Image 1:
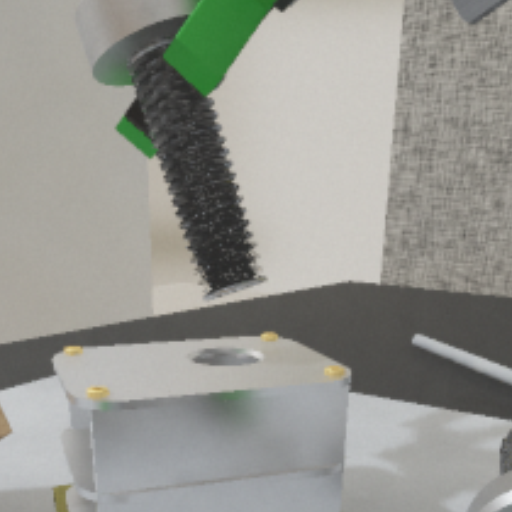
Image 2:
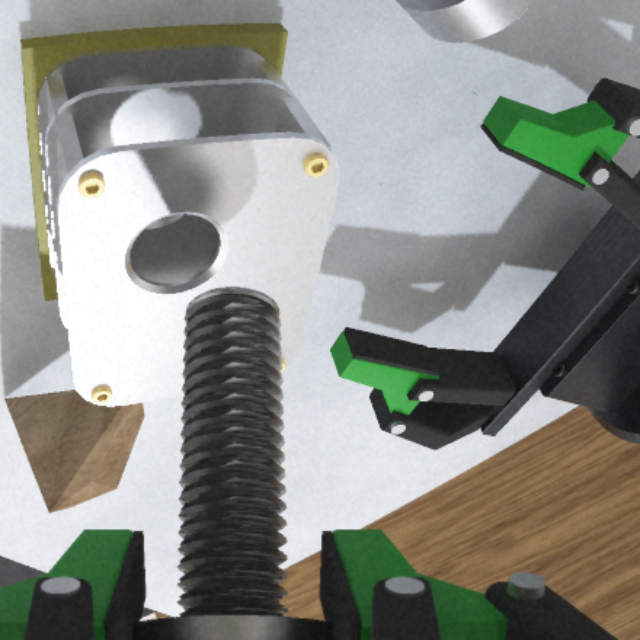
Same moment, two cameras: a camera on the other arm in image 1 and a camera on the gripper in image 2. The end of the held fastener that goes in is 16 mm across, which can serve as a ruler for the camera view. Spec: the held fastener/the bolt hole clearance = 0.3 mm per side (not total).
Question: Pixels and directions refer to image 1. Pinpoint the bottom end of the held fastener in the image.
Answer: (235, 291)
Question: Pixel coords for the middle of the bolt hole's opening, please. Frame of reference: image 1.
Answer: (225, 356)
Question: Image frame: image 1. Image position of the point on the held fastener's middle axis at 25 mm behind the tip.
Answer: (200, 179)
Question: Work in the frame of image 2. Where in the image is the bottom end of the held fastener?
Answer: (232, 310)
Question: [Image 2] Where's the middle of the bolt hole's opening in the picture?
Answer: (177, 254)
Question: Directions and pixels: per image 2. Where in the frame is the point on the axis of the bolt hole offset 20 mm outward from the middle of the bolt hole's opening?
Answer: (206, 334)
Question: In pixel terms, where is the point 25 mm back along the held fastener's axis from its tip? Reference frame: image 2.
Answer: (232, 453)
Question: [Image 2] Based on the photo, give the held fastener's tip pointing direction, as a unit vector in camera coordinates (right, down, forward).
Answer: [0.00, -0.93, 0.38]
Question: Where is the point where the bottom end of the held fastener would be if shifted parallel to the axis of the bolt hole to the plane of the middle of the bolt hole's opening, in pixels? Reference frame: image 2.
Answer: (206, 248)
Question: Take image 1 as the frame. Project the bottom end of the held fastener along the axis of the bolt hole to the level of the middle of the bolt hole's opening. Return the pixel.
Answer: (235, 361)
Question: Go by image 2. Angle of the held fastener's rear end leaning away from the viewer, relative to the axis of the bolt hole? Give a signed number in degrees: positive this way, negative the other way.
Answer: 9.0
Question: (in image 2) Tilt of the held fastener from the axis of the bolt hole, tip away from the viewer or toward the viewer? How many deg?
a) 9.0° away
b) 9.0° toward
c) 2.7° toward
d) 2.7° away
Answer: b
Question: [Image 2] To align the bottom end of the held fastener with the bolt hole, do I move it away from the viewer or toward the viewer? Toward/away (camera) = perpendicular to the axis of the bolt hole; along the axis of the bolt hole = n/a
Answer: Toward
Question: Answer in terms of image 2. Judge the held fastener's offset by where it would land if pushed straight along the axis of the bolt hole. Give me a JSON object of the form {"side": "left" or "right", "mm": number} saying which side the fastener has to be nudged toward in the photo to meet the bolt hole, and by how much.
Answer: {"side": "left", "mm": 5.3}
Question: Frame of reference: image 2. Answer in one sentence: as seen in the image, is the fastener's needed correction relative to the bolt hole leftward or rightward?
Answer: Its needed correction is leftward.
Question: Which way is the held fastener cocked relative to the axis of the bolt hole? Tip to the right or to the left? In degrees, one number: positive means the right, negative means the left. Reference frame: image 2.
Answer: 18.6
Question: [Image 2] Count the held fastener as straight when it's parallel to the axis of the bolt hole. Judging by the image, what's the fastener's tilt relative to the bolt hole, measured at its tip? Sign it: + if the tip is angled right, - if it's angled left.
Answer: 18.6°
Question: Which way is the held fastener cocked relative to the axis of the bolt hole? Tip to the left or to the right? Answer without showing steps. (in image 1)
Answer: Right
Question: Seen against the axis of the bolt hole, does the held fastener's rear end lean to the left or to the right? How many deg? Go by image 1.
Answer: 18.4° left
